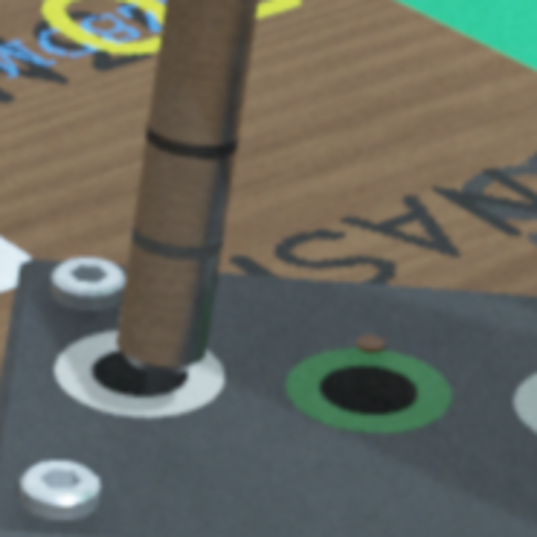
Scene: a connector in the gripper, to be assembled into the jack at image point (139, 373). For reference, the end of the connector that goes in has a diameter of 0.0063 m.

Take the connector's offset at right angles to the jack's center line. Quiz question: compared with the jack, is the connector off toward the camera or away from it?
Toward it
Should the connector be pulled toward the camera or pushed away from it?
pushed
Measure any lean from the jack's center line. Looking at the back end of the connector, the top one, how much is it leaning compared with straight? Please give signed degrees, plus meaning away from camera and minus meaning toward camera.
+7°
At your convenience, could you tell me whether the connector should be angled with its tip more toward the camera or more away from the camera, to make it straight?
Away
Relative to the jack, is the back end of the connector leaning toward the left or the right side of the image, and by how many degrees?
Toward the right side, 4 degrees
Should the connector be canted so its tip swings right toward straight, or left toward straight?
Right
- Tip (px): (159,360)
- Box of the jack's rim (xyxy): [91, 348, 188, 398]
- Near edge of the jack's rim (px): (138,398)
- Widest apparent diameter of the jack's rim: 98 px
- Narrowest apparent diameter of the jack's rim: 49 px
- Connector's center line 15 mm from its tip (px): (188,162)
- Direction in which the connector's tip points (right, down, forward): [-0.10, 0.91, 0.40]
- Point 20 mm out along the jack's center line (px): (155,126)
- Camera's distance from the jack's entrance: 36.7 cm
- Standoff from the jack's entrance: 5 mm
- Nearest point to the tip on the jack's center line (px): (143,312)
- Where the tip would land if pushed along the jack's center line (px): (155,421)
